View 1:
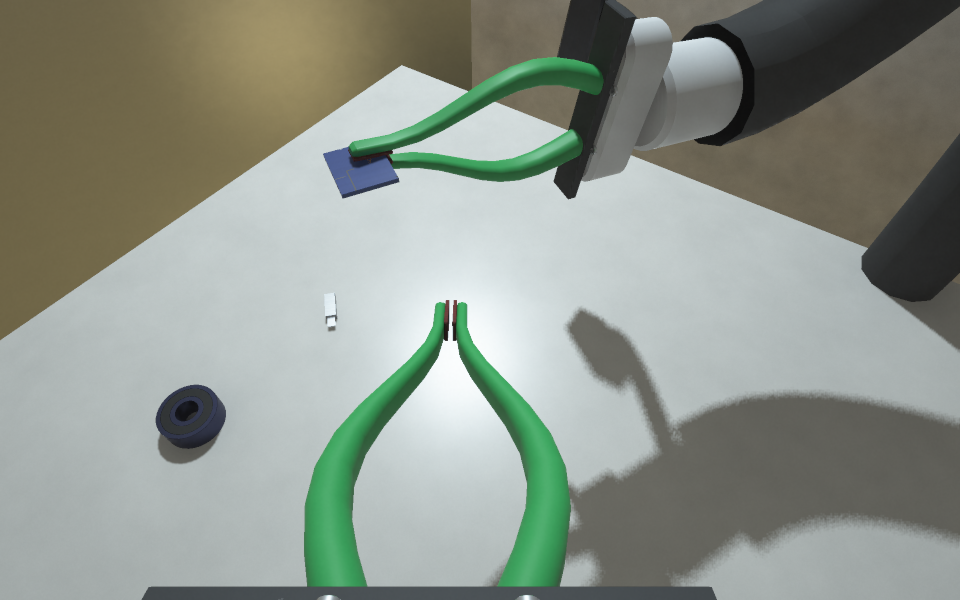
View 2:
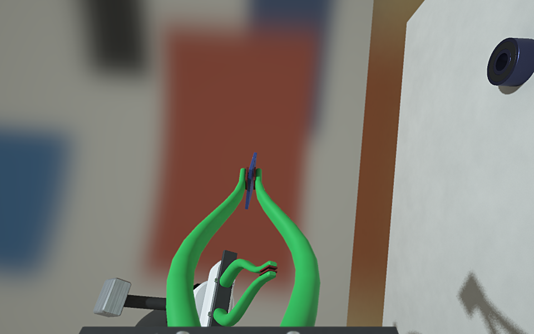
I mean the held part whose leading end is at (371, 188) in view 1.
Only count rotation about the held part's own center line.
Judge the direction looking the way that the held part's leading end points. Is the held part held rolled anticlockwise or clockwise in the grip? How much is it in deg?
clockwise, 6.7 degrees
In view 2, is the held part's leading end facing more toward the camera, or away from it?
away
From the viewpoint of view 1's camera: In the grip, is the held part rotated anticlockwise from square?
yes
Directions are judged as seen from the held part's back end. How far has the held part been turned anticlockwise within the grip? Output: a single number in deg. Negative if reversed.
-6.7
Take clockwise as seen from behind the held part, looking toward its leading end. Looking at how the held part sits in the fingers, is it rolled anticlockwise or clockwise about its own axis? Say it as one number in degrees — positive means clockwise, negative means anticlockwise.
6.7
